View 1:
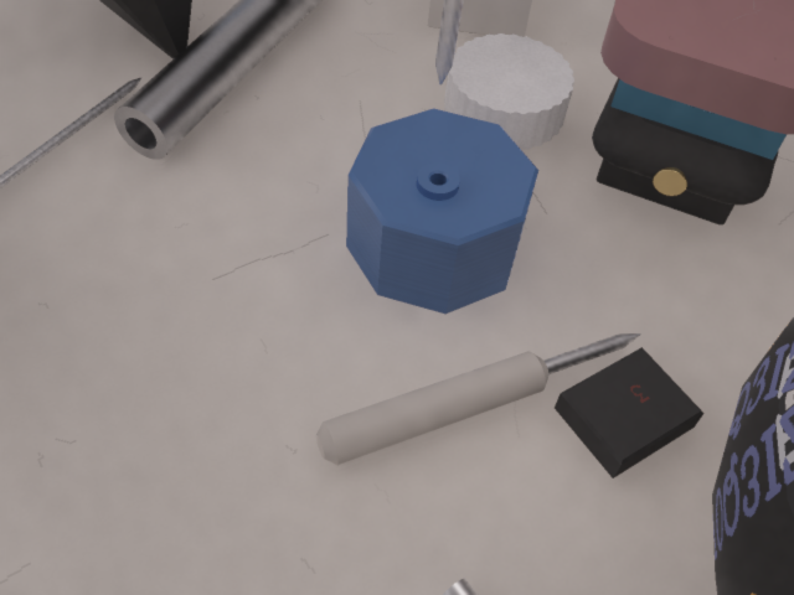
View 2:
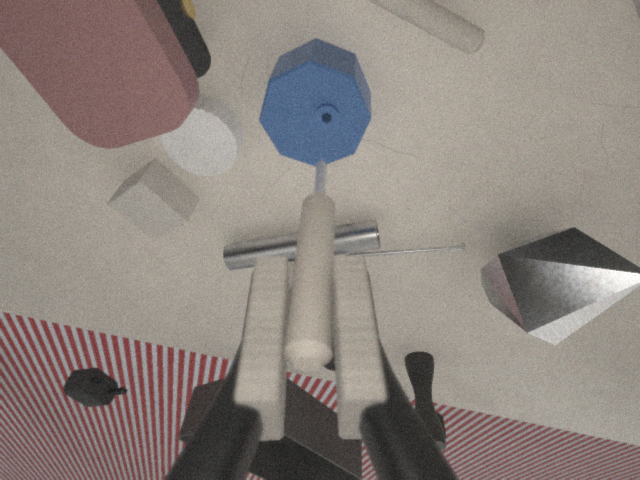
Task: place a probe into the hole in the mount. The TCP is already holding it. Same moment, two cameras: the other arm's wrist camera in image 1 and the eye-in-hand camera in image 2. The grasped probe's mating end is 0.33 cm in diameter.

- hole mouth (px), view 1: (438, 177)
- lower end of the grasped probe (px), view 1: (440, 84)
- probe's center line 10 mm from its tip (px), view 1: (447, 42)
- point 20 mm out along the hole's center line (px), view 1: (449, 103)
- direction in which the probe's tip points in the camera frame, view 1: [-0.07, 0.55, 0.83]
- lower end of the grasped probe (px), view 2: (322, 158)
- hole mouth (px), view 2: (326, 118)
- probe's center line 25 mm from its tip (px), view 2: (318, 203)
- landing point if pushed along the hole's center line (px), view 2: (326, 124)
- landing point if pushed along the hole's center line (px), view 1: (429, 172)

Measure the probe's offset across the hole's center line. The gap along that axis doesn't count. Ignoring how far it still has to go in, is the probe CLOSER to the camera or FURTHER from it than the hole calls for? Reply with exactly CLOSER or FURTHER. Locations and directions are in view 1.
FURTHER

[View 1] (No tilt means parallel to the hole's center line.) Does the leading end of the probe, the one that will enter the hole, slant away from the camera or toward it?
away

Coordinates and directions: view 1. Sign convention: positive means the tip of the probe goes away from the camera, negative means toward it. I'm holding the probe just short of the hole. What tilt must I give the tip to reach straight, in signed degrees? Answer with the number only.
-4

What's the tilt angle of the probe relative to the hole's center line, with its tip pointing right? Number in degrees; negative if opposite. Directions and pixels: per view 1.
-1

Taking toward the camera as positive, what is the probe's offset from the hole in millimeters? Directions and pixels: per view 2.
-2.5 mm
